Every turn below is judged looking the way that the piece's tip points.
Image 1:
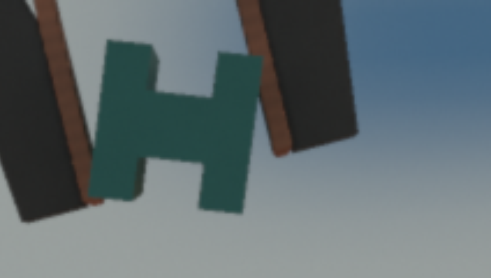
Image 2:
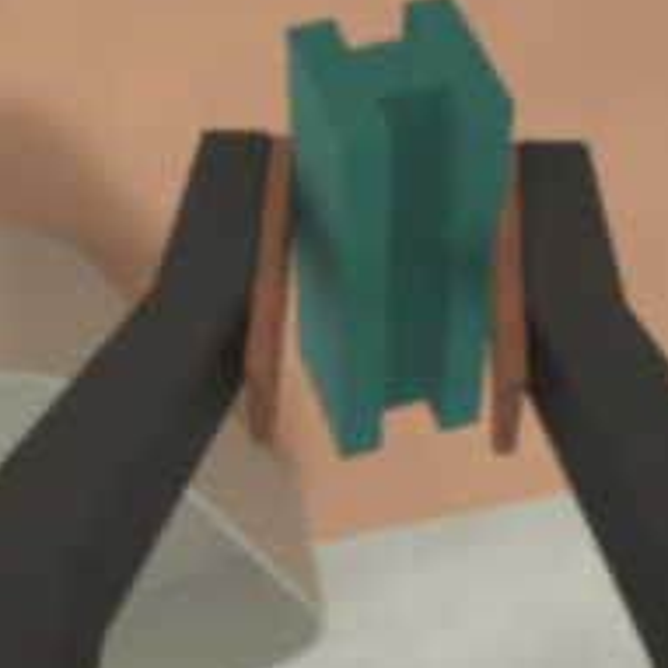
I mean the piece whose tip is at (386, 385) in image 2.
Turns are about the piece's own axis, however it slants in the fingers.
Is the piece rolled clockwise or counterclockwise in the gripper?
counterclockwise
